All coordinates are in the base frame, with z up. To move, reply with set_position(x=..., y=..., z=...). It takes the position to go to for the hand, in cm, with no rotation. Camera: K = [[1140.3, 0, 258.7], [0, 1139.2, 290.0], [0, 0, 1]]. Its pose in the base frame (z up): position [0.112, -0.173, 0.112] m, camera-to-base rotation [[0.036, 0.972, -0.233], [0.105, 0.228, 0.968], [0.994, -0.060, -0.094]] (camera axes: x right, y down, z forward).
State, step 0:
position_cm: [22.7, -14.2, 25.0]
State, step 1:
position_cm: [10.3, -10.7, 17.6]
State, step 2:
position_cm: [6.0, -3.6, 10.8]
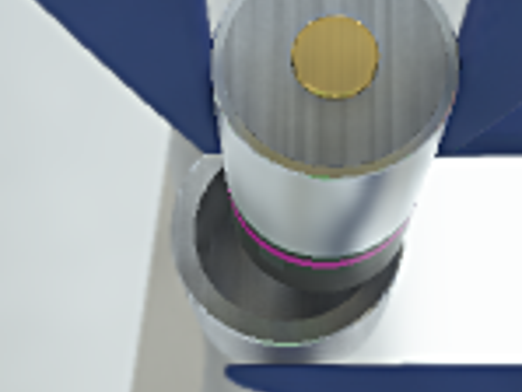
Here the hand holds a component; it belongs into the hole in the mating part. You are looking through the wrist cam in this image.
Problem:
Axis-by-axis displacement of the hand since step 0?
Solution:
[-16.7, 10.6, -14.2]

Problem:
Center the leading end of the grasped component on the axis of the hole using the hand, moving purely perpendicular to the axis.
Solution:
set_position(x=6.3, y=-3.6, z=10.3)
